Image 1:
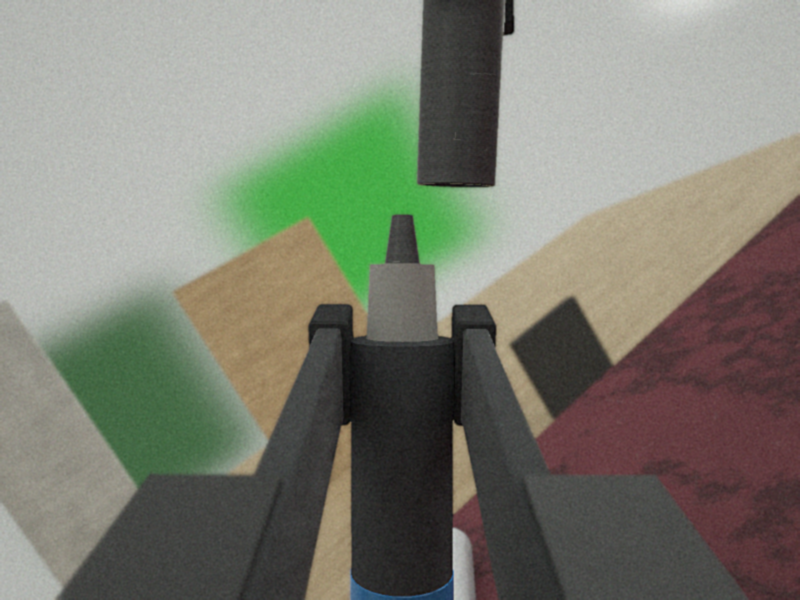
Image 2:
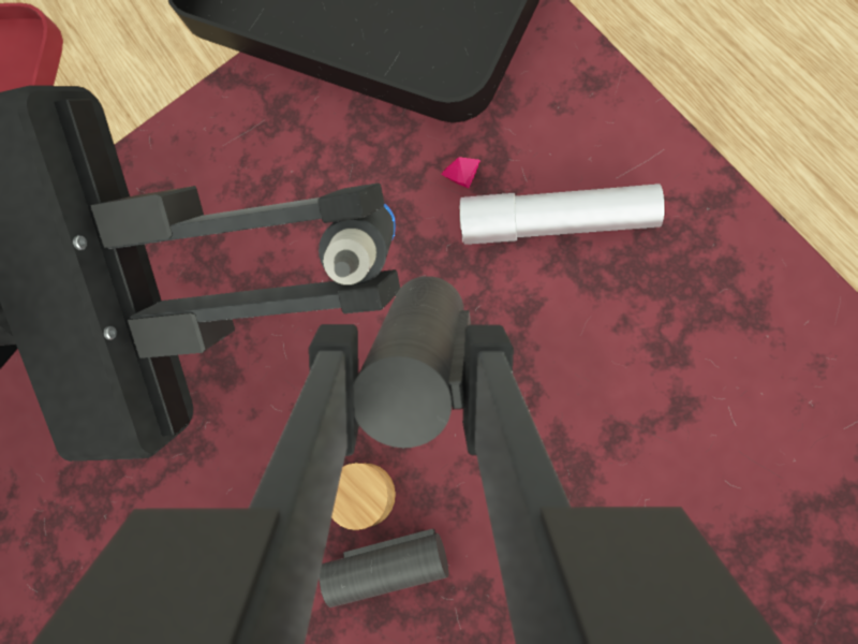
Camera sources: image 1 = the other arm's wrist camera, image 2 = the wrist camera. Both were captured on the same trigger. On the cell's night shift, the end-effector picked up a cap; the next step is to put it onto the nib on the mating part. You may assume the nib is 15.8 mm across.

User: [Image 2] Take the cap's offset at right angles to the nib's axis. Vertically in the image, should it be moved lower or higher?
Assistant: Higher
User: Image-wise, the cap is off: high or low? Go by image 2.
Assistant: Low
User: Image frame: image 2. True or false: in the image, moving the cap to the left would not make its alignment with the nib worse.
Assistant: True
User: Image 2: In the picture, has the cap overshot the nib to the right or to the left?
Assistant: It has overshot to the right.
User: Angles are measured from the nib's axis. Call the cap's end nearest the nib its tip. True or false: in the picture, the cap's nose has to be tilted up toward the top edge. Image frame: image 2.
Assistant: False
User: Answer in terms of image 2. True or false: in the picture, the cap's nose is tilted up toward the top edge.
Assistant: True
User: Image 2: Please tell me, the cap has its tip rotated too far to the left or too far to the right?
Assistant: Too far to the right.
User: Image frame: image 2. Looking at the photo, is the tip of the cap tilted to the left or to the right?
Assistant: To the right.
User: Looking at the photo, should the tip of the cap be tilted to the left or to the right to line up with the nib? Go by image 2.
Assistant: To the left.
